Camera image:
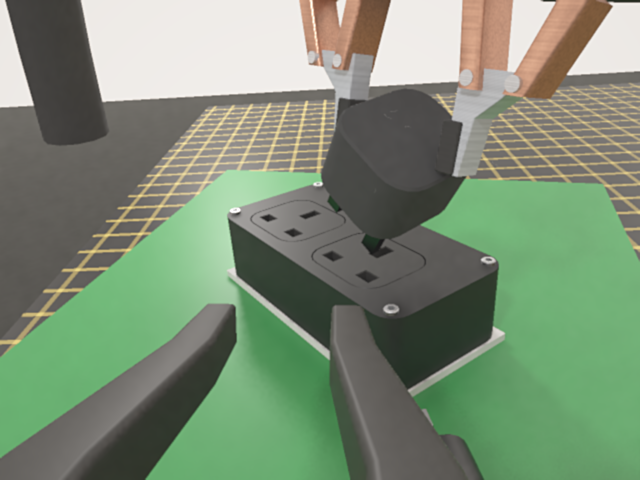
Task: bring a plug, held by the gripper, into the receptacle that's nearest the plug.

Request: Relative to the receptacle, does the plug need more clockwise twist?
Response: Yes.

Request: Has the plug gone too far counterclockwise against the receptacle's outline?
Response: Yes

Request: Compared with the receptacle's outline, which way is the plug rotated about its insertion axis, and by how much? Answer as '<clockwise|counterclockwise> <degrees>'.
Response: counterclockwise 3

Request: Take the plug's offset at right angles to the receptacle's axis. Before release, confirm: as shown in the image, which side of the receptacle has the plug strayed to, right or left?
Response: Right

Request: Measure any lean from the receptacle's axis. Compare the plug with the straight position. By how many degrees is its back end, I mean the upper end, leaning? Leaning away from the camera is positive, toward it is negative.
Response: -28°

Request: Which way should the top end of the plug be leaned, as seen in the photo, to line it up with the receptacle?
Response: Left

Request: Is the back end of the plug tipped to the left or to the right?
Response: right
